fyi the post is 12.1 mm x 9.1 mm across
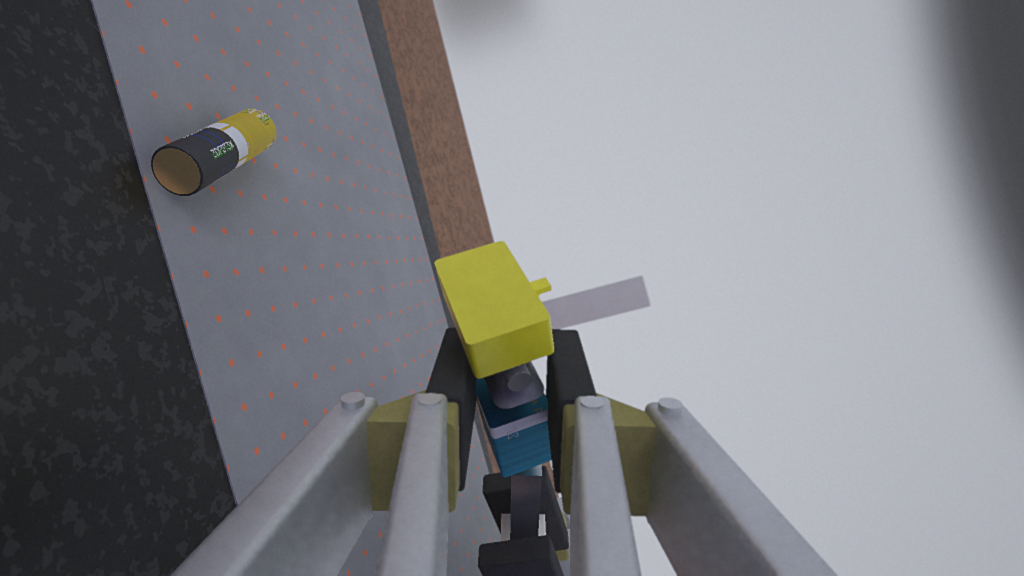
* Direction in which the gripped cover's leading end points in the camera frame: [0.14, 0.77, 0.62]

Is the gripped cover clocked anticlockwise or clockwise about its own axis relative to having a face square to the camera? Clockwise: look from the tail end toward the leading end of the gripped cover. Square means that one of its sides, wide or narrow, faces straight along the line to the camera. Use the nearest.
Anticlockwise
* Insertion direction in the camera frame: [0.00, 0.84, 0.54]
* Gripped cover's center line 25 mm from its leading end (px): (507, 384)

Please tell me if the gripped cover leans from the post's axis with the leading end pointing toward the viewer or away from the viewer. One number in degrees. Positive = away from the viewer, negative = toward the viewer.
+6.0

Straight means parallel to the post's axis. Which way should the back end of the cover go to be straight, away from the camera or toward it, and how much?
Away from the camera, 6.0 degrees.
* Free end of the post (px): (526, 459)

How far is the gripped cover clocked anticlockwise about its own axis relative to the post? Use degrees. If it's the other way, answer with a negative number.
+18.7

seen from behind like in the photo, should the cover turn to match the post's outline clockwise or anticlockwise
clockwise
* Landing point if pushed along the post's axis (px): (518, 462)

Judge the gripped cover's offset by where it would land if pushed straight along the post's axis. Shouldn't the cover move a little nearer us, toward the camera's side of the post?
No

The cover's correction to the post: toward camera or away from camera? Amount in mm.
Away from camera, 1 mm.

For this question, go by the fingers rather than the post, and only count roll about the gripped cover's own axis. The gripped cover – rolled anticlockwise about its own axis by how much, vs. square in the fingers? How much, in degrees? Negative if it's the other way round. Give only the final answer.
+19.1

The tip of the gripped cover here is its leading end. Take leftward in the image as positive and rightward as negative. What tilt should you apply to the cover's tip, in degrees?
8.1°

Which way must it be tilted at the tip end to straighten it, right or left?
left
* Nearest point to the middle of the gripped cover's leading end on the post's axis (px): (527, 438)
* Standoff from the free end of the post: 9 mm
